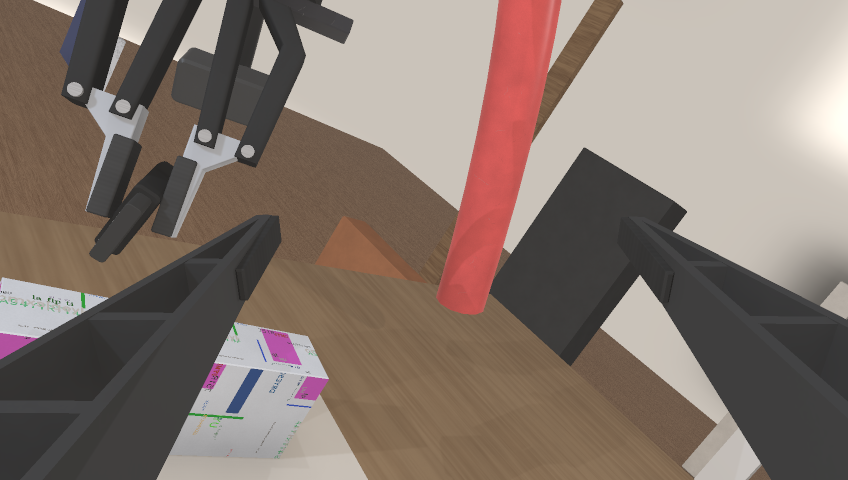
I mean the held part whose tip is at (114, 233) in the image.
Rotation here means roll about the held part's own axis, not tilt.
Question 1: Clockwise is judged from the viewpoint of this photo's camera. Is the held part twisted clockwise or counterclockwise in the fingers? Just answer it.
Clockwise
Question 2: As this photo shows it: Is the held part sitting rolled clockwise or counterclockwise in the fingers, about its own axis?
Clockwise
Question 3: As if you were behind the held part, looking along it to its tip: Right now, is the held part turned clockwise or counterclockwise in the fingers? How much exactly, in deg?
Counterclockwise, 19 deg
